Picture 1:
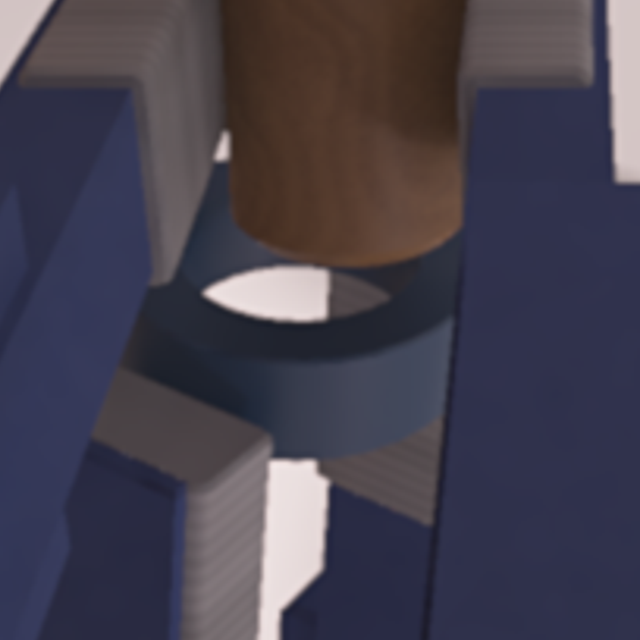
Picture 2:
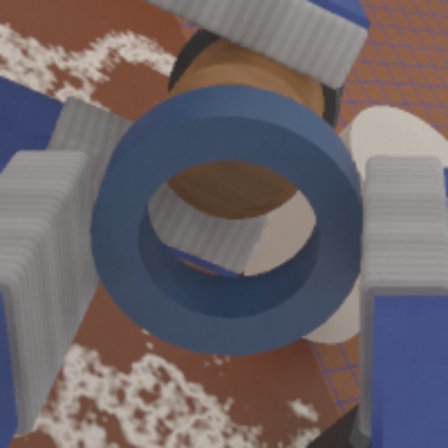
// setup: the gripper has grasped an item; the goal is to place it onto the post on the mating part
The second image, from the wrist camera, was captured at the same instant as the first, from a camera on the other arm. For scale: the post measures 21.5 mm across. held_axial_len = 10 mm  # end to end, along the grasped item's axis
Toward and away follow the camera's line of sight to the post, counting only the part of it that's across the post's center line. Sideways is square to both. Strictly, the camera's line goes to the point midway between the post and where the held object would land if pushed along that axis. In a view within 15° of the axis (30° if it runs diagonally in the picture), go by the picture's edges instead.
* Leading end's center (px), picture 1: [301, 244]
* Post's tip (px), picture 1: [357, 221]
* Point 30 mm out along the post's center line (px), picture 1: [367, 524]
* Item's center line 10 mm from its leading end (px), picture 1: [295, 337]
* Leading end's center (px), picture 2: [233, 203]
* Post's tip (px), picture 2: [232, 147]
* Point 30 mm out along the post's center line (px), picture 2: [197, 223]
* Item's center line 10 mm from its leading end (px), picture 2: [229, 241]
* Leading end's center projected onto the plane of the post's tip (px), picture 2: [237, 194]
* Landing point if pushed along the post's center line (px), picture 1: [299, 205]
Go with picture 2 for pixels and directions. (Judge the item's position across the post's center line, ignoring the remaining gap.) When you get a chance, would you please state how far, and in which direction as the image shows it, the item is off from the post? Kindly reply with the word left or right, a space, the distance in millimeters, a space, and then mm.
right 3.0 mm
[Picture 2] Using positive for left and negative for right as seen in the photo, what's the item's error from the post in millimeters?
-3.0 mm
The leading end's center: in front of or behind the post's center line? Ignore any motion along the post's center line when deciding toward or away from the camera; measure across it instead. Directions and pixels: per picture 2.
Behind
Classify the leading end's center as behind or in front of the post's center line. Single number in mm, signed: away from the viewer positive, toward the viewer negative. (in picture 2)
5.8
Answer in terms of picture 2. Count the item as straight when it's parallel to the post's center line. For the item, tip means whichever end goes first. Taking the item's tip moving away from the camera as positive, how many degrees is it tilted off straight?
-6.9°
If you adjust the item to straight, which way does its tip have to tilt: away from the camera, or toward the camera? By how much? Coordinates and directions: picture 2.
Away from the camera, 6.9 degrees
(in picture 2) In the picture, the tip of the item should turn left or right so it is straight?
right
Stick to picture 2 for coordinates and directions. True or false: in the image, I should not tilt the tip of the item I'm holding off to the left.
True
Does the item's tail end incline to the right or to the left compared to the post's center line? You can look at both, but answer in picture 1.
Left
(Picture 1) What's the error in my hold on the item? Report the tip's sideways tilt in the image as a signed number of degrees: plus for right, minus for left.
5.1°
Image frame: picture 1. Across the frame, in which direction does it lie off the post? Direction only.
left
